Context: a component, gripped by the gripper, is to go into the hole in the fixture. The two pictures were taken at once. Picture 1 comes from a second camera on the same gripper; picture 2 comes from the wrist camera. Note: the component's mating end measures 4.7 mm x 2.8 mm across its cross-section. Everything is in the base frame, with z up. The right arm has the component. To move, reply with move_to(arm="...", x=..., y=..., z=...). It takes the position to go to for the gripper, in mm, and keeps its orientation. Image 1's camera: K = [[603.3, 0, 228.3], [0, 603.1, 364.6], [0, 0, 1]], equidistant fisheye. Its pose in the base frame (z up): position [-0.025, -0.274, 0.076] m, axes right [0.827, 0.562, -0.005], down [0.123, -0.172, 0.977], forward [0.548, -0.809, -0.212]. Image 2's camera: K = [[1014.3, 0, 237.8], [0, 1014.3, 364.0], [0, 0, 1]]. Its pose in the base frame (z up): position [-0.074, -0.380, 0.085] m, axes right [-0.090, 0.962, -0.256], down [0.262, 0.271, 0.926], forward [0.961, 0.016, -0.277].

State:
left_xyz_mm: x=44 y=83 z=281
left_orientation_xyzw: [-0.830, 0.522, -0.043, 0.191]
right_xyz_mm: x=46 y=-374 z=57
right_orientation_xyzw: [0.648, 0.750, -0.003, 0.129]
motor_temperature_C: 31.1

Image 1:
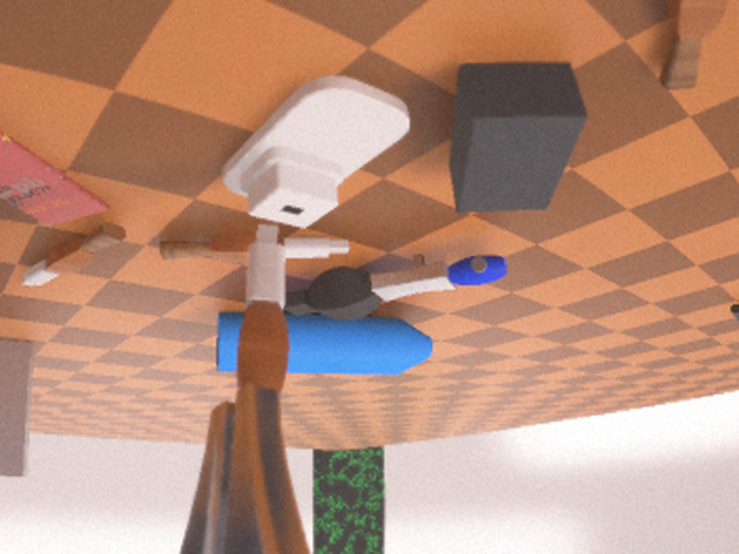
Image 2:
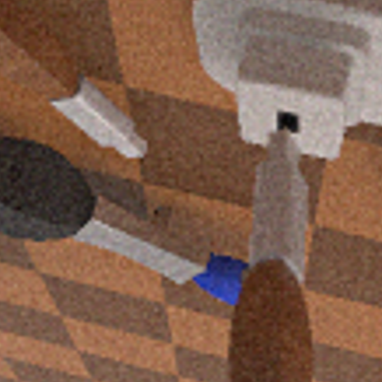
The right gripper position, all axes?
x=46 y=-374 z=57
